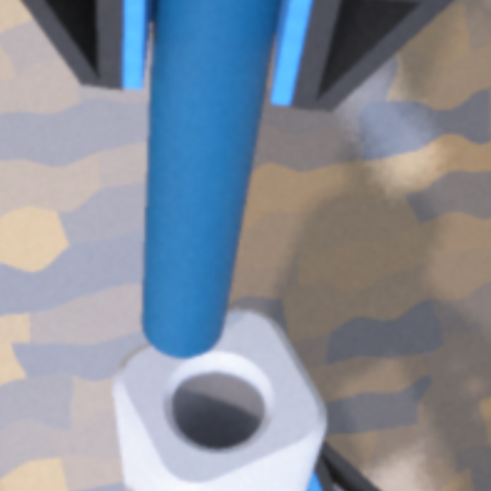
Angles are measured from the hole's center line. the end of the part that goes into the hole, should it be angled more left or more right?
right
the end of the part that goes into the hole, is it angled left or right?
left
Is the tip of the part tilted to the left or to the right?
The tip is tilted to the left.
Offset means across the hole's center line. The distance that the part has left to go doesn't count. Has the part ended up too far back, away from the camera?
Yes
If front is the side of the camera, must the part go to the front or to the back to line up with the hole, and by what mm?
To the front, 7.0 mm.
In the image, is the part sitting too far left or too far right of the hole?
Left
